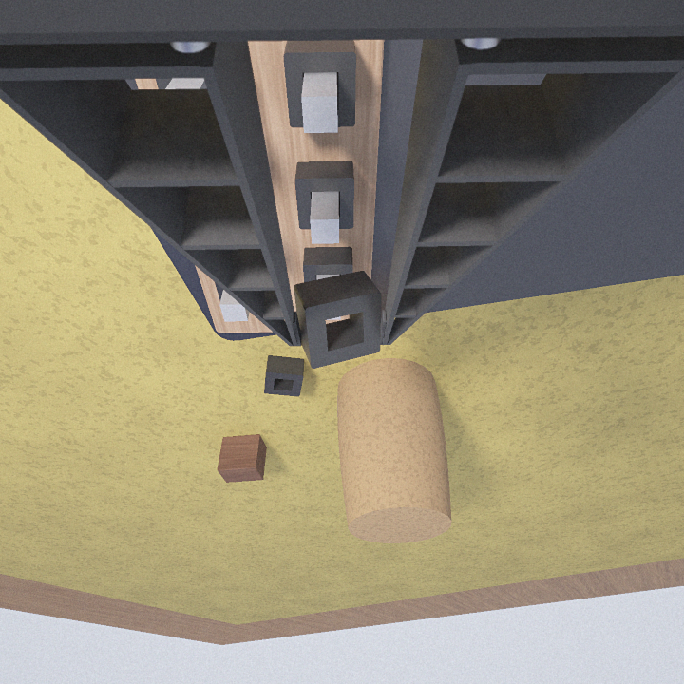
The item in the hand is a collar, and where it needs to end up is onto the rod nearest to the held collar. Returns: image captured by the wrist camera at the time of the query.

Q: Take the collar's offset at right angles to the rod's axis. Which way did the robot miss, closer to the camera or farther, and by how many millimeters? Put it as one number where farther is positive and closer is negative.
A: +1.9 mm

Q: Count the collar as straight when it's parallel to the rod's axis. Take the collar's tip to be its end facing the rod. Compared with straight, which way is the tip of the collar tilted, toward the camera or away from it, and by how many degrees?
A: Away from the camera, 11°

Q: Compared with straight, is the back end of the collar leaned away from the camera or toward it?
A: Toward the camera

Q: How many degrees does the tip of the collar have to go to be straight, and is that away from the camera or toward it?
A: 11°, toward the camera

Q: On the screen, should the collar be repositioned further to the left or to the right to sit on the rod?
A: It should be repositioned further to the left.

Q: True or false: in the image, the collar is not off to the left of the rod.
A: True

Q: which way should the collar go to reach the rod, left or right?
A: left

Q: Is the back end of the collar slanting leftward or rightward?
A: It slants rightward.

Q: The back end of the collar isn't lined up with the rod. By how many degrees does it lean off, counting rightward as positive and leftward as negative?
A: +18°

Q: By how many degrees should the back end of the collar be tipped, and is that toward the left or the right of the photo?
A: 18°, toward the left.
